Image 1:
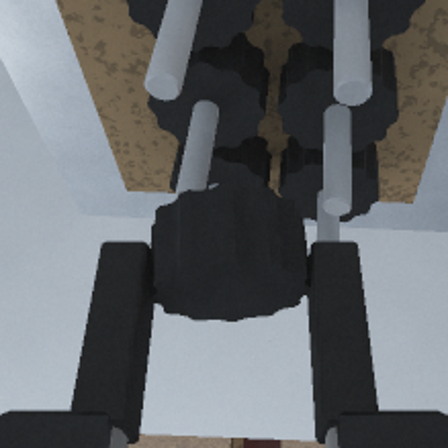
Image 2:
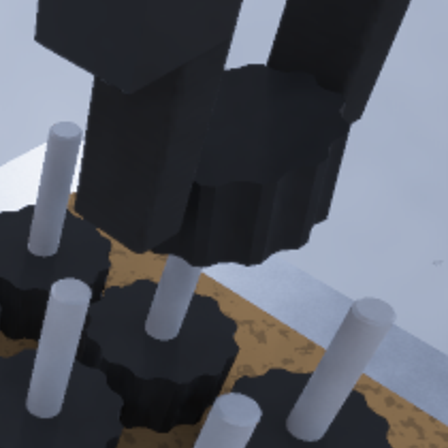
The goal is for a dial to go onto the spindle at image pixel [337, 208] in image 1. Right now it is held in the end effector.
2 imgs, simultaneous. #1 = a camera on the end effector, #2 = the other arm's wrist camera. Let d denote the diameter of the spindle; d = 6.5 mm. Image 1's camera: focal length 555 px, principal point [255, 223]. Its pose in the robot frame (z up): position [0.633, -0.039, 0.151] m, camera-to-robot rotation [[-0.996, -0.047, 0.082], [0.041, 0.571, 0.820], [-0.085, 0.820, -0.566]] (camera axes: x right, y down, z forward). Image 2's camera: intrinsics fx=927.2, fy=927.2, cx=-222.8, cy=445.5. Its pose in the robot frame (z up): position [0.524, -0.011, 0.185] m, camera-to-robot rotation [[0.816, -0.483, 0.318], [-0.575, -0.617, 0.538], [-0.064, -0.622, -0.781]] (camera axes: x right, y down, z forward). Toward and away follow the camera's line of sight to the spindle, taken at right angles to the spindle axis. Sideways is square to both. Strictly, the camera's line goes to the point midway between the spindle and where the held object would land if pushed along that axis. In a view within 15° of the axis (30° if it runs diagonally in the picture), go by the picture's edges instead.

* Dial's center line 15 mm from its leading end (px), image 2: [233, 122]

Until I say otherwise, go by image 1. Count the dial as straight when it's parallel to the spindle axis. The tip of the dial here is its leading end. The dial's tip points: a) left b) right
a
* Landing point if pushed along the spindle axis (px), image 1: [234, 180]

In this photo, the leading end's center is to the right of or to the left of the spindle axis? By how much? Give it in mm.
Left, 22.4 mm

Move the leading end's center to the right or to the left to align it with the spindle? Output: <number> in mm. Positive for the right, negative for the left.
22.4
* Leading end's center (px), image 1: [227, 224]
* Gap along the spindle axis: 11.2 mm
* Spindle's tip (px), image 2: [71, 289]
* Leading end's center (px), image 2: [222, 203]
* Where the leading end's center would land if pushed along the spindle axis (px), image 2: [201, 258]
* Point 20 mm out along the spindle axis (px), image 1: [337, 289]
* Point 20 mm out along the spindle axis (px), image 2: [96, 188]
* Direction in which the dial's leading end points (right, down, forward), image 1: [-0.07, -0.88, 0.48]

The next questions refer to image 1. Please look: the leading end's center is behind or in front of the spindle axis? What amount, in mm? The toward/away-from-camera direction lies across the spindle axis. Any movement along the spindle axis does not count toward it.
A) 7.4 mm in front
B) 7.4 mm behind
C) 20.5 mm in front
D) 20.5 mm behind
A

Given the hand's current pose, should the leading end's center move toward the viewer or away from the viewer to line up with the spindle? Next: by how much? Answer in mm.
Away, 7.4 mm
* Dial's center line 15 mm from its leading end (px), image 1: [231, 294]
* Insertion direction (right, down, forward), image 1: [0.09, -0.82, 0.57]

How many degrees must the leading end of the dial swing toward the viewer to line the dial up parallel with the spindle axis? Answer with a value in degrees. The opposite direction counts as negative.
-6
